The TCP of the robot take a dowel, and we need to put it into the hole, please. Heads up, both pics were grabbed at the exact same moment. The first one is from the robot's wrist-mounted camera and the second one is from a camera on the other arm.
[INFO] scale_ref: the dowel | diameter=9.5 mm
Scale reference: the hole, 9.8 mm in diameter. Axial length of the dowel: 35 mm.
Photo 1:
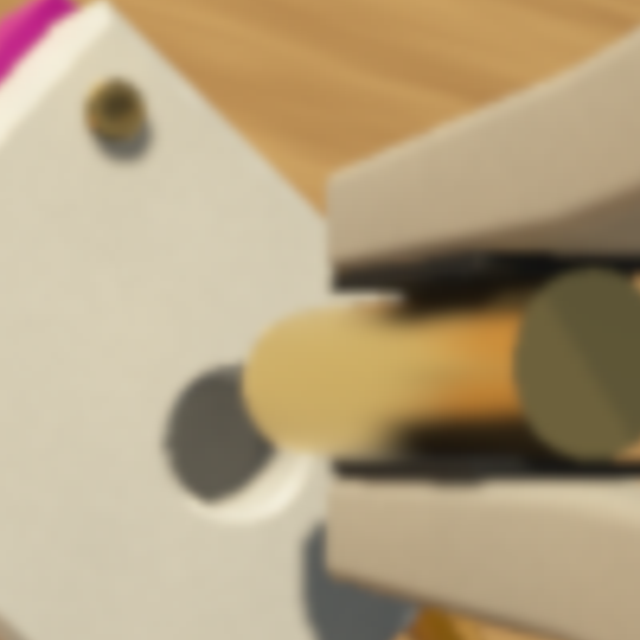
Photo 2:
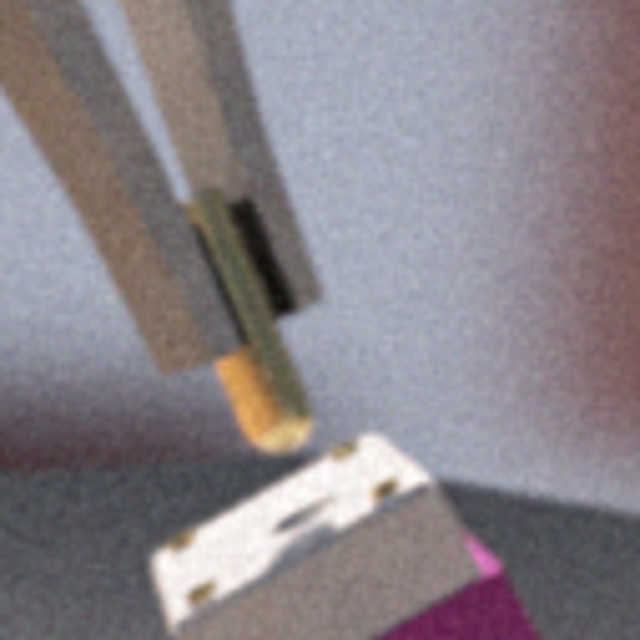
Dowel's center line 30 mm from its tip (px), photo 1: (543, 367)
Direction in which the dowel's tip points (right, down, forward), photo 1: [-0.29, 0.00, 0.96]
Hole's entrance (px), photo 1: (238, 443)
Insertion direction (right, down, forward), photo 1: [-0.19, -0.05, 0.98]
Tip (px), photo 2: (291, 446)
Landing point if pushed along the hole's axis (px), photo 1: (242, 381)
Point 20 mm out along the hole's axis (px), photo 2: (226, 383)
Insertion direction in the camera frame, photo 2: [0.44, 0.85, 0.28]
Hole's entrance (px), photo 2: (301, 516)
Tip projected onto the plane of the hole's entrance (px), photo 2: (321, 500)
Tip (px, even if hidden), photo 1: (284, 384)
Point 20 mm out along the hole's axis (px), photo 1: (349, 460)
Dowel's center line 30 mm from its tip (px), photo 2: (200, 234)
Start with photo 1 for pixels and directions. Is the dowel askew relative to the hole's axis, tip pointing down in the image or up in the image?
Down
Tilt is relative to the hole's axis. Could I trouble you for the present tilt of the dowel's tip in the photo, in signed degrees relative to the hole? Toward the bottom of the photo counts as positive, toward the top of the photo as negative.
+4°
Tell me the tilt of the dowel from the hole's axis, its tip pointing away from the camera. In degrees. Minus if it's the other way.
-5
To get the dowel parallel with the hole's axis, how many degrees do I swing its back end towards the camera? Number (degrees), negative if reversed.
5
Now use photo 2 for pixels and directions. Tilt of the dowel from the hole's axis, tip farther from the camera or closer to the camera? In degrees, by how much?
Farther, 2°
